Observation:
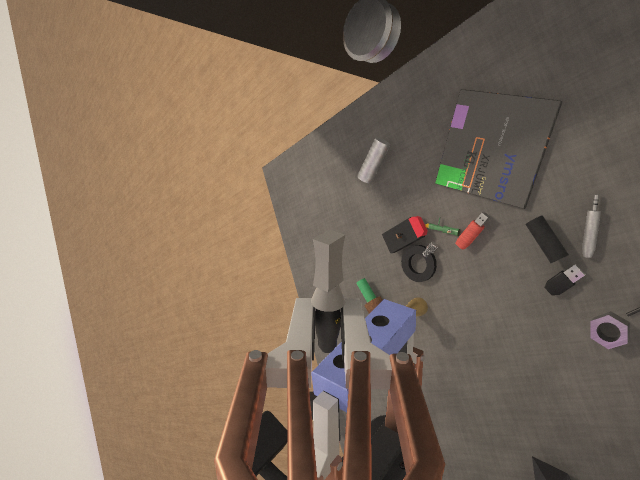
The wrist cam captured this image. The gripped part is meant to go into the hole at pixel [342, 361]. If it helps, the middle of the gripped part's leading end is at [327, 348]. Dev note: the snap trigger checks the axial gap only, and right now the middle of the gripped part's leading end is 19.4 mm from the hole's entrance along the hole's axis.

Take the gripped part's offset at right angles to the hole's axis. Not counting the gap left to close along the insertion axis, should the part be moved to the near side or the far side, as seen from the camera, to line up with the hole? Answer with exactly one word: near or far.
far

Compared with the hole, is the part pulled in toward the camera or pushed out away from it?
Pulled in

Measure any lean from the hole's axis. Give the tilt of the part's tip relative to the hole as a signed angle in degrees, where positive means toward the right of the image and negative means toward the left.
-5°
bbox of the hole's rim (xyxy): [332, 354, 352, 368]
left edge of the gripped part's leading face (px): [321, 348]
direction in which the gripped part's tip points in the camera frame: [-0.01, 0.89, 0.46]
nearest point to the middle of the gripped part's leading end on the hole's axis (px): [340, 331]
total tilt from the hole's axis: 5 degrees
